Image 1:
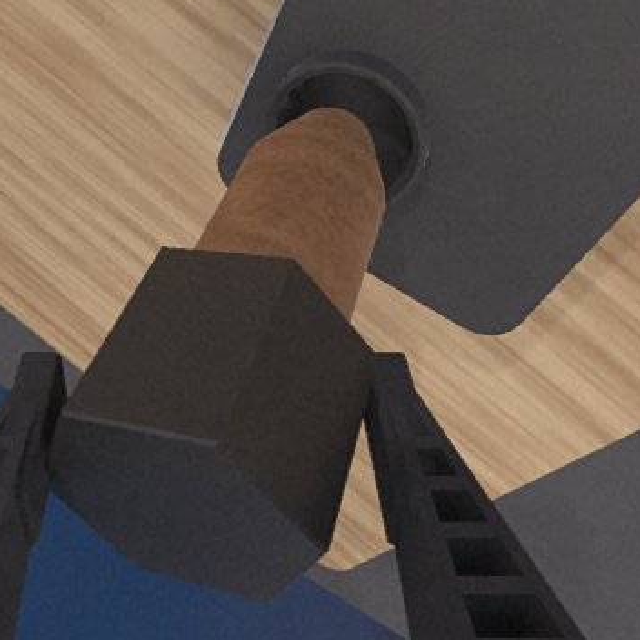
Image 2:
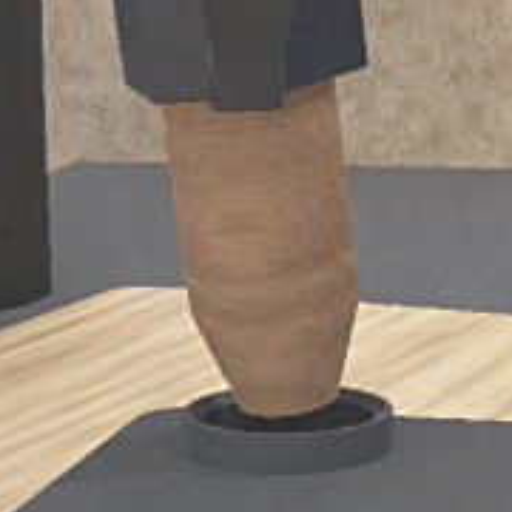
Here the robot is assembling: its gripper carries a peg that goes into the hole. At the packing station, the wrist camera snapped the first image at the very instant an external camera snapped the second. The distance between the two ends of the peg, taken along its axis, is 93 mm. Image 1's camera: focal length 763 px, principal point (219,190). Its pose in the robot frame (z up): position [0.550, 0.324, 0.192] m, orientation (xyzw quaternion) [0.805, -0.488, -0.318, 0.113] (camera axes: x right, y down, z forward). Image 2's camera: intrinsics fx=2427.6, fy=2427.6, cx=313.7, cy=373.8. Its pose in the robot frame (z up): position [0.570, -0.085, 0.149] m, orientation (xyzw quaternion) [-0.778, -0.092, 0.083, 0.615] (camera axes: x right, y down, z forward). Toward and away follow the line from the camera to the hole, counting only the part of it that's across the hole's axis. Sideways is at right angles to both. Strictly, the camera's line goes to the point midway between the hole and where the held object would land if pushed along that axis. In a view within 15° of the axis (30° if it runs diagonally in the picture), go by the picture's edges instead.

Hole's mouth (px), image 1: (339,141)
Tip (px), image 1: (332,141)
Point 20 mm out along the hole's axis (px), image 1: (312,184)
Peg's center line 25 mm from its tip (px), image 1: (303,209)
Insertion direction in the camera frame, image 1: [0.40, -0.49, 0.77]
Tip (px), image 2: (288,399)
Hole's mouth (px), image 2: (287,408)
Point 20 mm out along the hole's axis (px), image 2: (285,300)
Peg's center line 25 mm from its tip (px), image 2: (271,268)
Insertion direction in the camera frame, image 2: [0.02, 0.97, 0.23]
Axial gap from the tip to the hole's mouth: 1 mm
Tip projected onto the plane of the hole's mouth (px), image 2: (288,406)
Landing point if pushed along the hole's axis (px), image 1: (334,139)
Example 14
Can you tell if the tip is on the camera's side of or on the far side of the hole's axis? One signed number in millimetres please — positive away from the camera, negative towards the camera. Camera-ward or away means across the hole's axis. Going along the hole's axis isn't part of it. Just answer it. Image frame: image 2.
1
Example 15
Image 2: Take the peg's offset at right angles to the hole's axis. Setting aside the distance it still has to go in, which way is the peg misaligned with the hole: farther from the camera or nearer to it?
Farther
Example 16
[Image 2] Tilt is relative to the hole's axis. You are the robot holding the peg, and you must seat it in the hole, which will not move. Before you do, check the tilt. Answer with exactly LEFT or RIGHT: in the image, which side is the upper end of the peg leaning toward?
LEFT
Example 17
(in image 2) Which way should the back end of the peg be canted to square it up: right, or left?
It should be canted right.
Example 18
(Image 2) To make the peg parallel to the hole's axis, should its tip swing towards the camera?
Yes
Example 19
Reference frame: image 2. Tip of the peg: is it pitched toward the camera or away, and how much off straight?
Away, 3.9°
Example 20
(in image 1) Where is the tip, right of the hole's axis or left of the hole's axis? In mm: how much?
1 mm left
